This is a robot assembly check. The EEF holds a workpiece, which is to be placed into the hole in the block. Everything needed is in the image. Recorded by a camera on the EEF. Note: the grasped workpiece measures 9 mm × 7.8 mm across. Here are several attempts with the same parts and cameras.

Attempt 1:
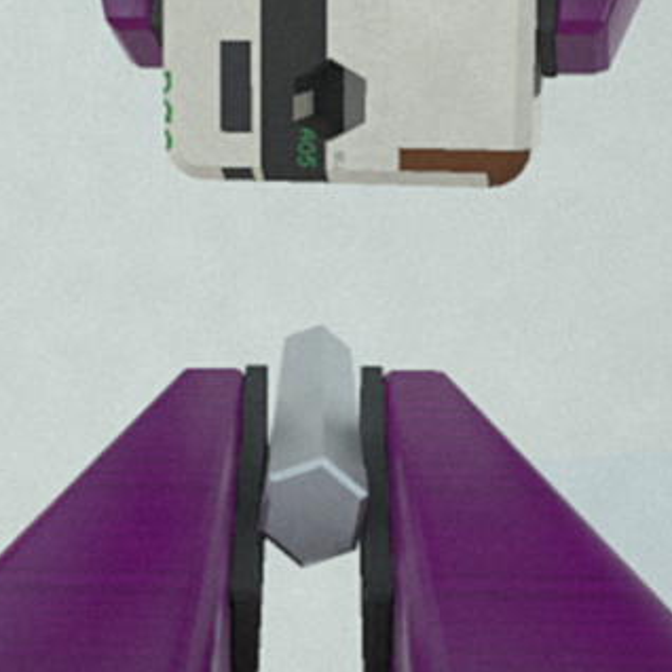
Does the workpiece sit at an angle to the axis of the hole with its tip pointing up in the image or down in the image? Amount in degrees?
Down, 3 degrees

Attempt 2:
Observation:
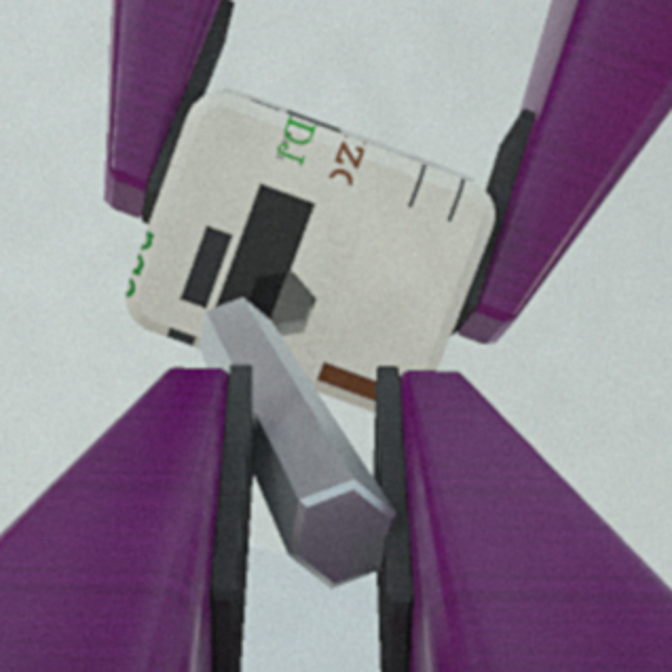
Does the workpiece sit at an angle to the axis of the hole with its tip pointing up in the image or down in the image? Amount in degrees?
Up, 3 degrees

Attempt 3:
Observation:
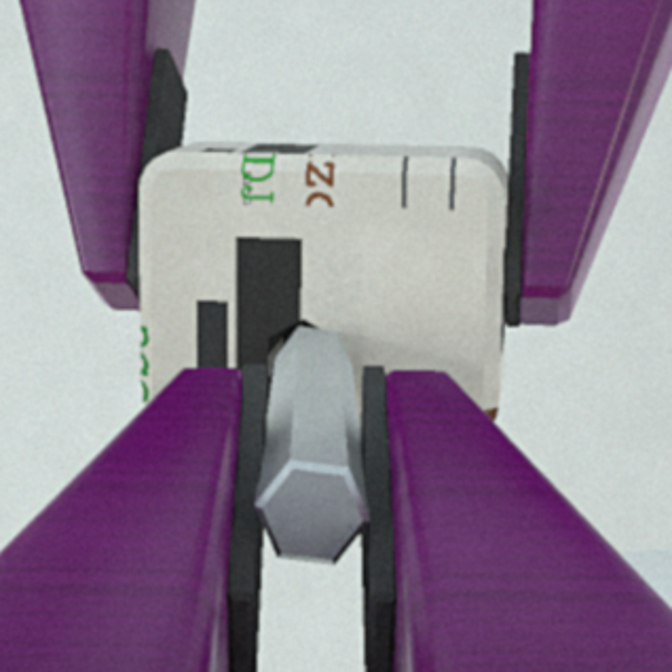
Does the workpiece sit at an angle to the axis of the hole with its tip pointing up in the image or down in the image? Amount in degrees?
Down, 3 degrees

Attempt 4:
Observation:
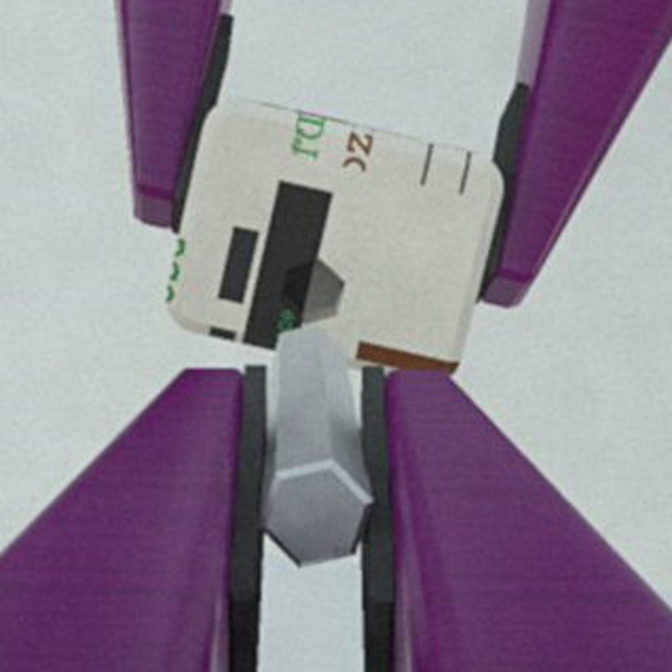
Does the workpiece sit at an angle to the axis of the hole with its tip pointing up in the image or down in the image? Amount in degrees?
0 degrees

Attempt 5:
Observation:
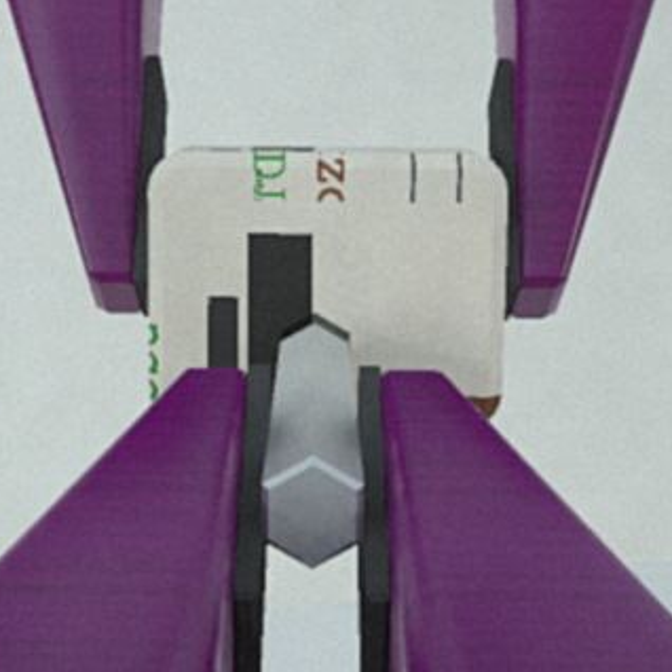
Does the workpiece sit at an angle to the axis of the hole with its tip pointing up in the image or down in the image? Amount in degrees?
0 degrees
